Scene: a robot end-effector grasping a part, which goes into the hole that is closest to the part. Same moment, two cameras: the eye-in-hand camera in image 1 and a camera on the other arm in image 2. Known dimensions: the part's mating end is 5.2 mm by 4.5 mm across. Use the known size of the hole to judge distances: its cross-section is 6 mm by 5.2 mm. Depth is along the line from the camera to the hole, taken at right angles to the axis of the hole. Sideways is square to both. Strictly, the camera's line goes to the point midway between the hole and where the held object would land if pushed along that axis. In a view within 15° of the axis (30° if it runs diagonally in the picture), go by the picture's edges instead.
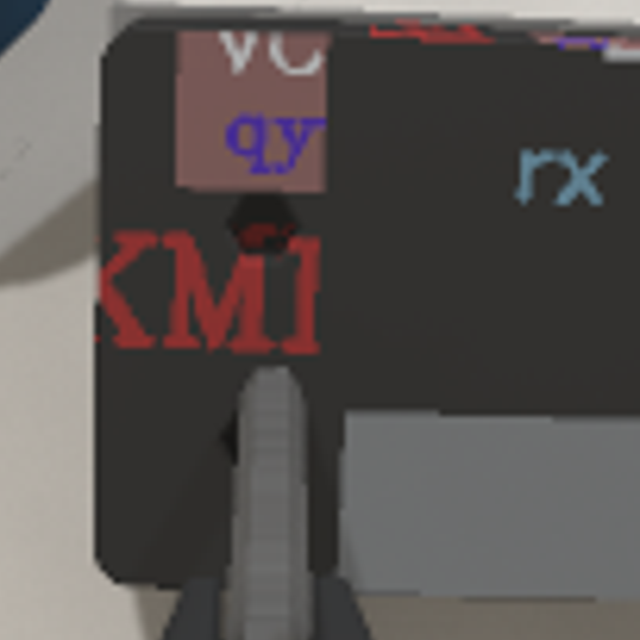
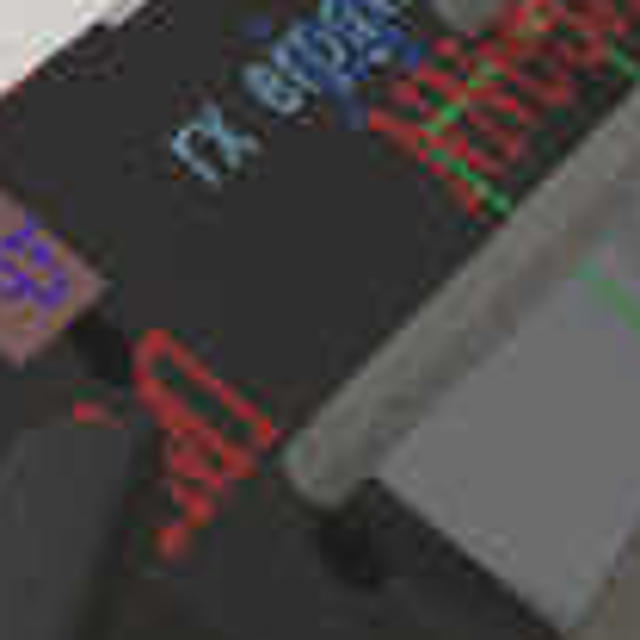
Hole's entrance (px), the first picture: [255, 443]
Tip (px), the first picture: [271, 391]
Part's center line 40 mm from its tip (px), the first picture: [269, 593]
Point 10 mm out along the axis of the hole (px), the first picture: [255, 479]
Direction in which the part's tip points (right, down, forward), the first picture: [0.04, -0.27, 0.96]
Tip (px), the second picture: [311, 477]
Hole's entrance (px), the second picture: [357, 553]
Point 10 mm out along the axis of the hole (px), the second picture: [447, 449]
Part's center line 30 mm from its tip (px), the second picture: [614, 169]
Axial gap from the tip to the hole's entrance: 1 mm
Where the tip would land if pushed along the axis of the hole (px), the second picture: [300, 490]
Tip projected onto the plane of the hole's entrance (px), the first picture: [271, 388]
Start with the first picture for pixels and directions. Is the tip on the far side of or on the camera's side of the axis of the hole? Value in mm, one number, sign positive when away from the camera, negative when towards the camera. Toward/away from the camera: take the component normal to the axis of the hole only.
-5
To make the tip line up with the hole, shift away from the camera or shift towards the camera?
Away
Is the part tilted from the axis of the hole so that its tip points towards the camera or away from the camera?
Towards
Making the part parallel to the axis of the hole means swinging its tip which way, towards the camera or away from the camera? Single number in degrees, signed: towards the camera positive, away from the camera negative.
-4
